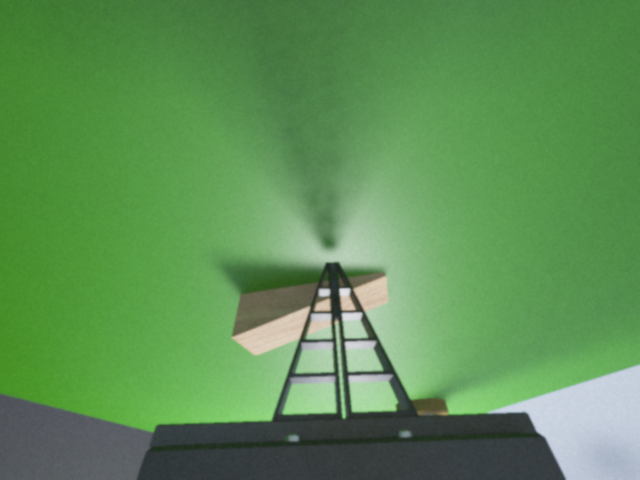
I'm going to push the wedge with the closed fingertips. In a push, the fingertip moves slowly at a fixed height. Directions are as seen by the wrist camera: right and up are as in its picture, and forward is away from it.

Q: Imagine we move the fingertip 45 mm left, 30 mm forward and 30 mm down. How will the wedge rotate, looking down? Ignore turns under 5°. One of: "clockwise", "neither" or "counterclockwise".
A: counterclockwise

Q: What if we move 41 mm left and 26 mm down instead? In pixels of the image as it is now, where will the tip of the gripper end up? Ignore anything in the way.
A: (254, 314)

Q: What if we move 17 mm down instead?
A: (332, 296)
